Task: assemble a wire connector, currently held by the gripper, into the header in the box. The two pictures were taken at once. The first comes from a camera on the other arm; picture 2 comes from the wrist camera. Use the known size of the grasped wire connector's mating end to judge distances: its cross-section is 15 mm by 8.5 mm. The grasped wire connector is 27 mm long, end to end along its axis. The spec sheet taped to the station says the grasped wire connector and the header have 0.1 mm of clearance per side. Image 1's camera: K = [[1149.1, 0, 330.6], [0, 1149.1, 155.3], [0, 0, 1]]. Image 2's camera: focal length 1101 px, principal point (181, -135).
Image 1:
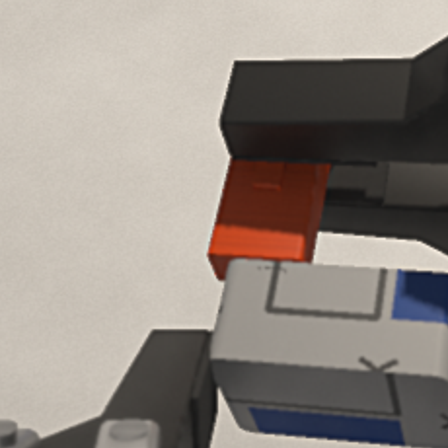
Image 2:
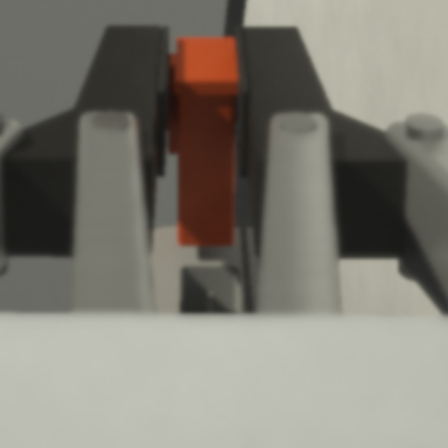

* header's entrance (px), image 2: (210, 297)
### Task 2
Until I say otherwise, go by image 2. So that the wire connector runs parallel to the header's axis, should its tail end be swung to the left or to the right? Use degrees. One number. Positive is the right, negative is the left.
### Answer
0.0
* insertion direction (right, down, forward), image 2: [0.00, 0.97, 0.23]
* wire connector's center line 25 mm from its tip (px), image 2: (205, 69)
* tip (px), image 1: (257, 271)
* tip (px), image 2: (205, 220)
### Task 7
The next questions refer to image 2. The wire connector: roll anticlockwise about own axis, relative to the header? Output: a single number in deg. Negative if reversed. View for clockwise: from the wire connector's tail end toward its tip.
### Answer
0.0
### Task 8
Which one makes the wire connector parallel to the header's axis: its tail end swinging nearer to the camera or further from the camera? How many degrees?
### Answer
0.0°
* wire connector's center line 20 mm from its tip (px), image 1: (280, 165)
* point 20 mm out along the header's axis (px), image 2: (211, 168)
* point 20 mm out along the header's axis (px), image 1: (371, 186)
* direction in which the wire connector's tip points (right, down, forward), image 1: [-0.15, 0.81, -0.56]
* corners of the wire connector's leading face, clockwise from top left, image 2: (178, 195), (231, 195), (234, 247), (176, 247)
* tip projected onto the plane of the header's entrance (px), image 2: (205, 236)
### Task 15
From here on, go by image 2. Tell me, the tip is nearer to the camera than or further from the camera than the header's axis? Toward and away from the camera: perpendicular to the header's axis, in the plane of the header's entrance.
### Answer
further
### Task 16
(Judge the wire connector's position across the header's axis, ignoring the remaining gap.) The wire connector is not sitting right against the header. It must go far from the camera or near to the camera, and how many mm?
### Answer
Near to the camera, by 15.5 mm.
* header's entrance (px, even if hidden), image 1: (354, 296)
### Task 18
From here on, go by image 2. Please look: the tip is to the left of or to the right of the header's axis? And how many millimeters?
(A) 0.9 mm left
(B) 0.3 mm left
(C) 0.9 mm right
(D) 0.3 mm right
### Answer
A
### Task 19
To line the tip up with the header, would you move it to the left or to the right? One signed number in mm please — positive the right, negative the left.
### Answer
0.9
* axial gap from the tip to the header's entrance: 2.8 mm
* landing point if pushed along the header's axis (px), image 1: (254, 287)
